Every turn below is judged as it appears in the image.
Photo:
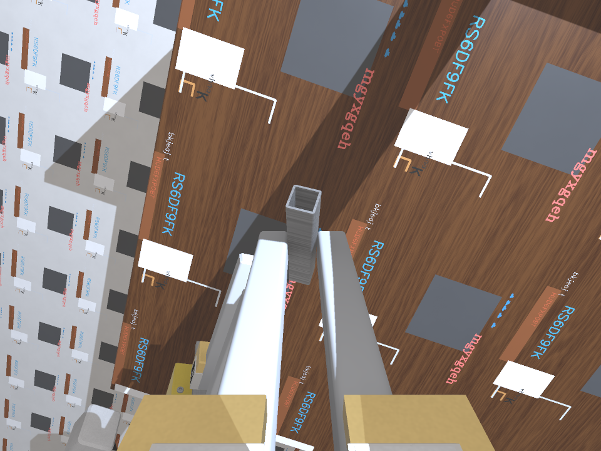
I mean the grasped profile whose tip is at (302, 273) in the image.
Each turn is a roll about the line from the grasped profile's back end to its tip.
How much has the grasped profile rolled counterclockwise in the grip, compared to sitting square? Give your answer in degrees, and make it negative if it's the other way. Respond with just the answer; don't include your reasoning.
-17
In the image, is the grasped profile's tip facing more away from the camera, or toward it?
Away
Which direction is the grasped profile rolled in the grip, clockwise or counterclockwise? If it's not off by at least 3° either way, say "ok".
Clockwise
